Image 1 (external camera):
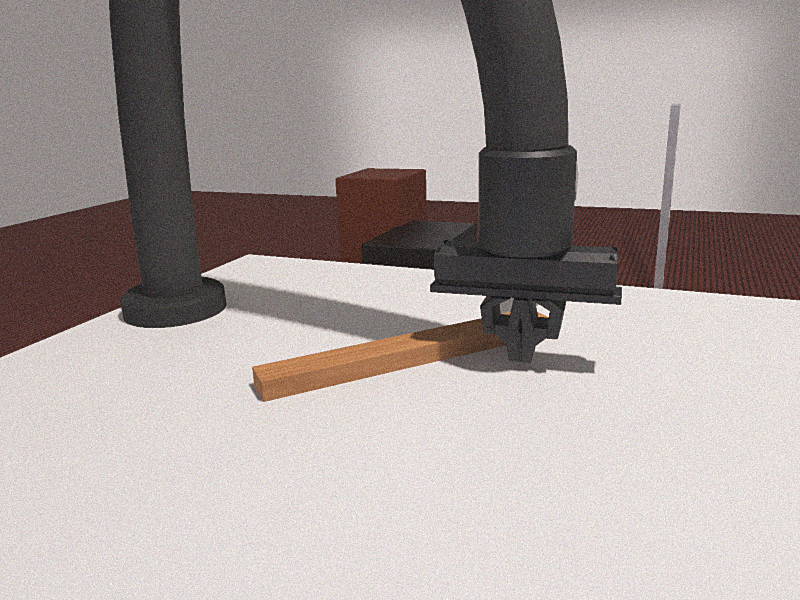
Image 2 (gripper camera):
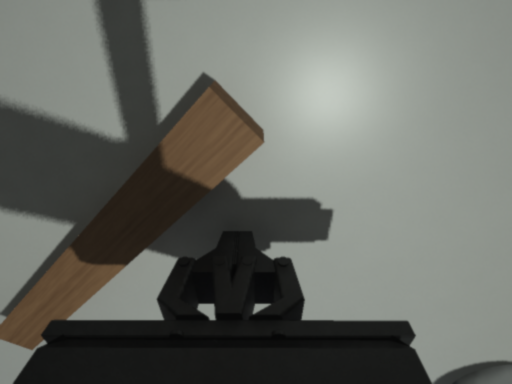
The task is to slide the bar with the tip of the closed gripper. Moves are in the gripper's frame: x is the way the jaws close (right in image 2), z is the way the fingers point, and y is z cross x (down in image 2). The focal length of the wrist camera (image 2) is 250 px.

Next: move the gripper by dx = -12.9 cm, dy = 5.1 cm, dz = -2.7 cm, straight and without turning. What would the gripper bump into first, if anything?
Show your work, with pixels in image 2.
Path of the gripper's tip: (238, 246) to (3, 349)
Height above the table: 0.7 cm to 3.4 cm
Nothing is in the way.
Answer: Nothing
